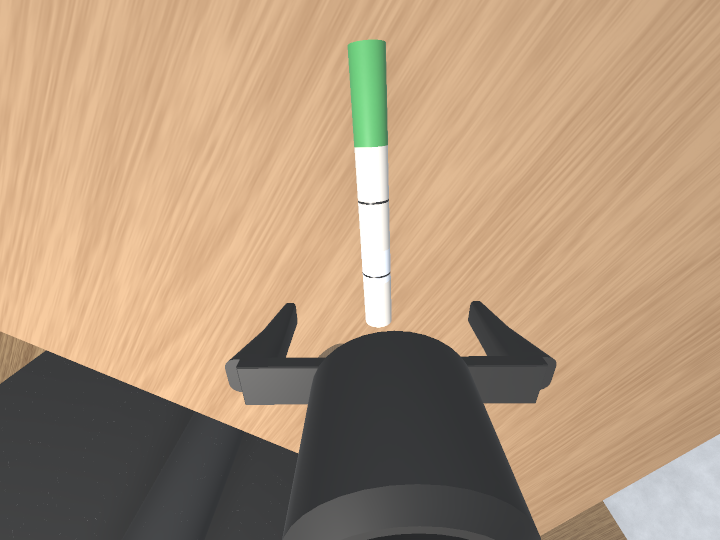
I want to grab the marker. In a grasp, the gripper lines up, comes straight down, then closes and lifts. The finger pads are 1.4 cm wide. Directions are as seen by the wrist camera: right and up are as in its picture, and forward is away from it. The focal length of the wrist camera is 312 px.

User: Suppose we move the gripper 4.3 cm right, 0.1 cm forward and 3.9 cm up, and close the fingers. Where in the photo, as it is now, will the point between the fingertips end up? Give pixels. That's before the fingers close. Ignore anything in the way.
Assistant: (460, 240)

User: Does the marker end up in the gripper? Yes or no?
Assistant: No

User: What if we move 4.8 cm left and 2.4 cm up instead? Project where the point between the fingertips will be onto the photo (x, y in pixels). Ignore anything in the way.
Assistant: (294, 267)

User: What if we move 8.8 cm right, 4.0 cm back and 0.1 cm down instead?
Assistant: (601, 327)
